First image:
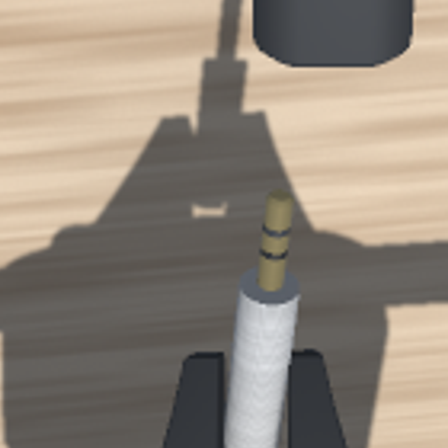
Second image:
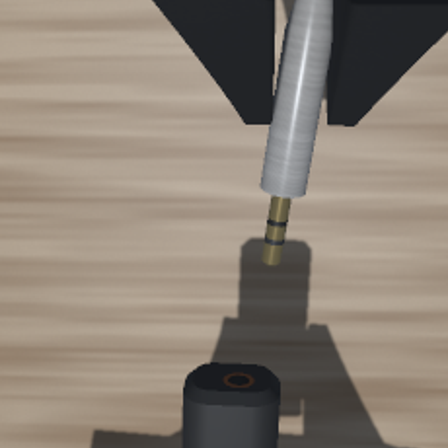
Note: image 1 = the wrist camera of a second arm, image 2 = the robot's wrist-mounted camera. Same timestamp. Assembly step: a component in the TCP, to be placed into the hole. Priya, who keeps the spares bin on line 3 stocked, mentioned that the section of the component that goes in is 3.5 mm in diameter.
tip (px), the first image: [280, 195]
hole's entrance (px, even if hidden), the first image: [321, 45]
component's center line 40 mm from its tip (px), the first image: [251, 435]
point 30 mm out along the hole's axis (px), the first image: [318, 239]
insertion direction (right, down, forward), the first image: [0.00, -0.84, -0.54]
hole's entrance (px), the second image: [238, 380]
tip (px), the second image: [270, 262]
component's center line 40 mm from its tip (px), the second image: [308, 37]
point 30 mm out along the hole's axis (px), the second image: [245, 223]
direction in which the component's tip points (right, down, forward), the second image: [-0.15, 0.93, 0.34]
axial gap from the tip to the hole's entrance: 23 mm
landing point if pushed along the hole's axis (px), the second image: [264, 380]
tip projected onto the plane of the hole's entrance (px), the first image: [280, 43]

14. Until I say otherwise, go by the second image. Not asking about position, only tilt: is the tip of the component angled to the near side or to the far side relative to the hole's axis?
far side

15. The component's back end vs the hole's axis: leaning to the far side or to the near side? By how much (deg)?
near side, 7 degrees

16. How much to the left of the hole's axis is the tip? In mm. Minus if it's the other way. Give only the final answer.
-5

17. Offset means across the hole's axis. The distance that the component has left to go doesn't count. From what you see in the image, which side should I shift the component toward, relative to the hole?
The left

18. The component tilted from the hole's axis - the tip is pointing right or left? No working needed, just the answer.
left
